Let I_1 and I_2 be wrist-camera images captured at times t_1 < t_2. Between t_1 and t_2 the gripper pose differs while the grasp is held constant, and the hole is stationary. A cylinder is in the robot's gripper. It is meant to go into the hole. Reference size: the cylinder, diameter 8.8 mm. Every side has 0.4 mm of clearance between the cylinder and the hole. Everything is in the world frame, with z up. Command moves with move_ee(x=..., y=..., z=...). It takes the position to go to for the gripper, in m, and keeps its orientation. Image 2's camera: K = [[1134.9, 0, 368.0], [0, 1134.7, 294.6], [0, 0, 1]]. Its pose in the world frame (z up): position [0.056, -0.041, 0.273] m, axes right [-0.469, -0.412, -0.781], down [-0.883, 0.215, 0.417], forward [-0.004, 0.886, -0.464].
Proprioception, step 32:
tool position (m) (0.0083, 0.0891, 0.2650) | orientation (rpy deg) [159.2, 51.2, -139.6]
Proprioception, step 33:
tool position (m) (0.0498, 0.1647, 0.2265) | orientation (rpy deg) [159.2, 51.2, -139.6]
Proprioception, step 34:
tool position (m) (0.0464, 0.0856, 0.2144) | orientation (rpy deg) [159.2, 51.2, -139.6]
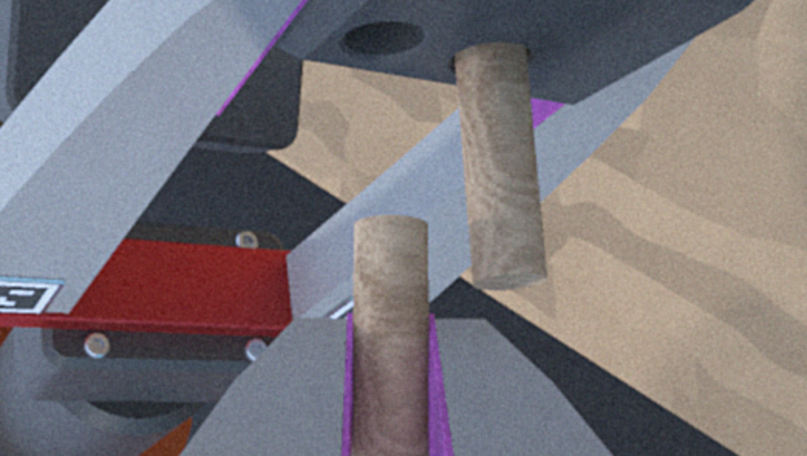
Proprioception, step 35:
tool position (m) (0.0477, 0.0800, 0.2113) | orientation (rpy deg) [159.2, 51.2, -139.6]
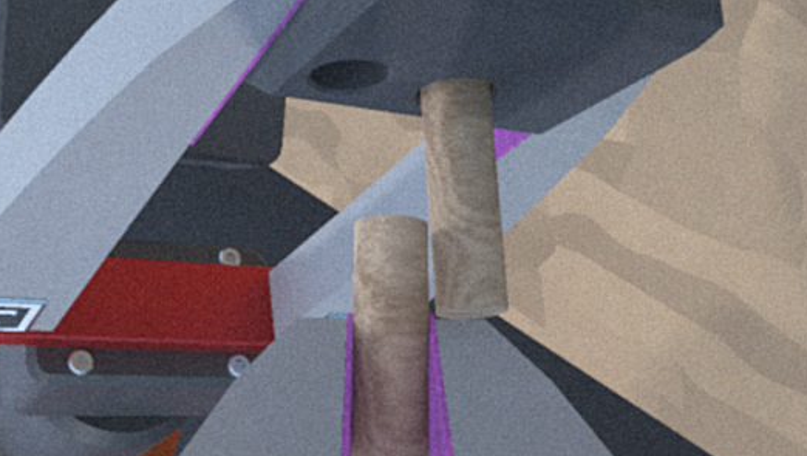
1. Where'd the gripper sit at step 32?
(0.0083, 0.0891, 0.2650)
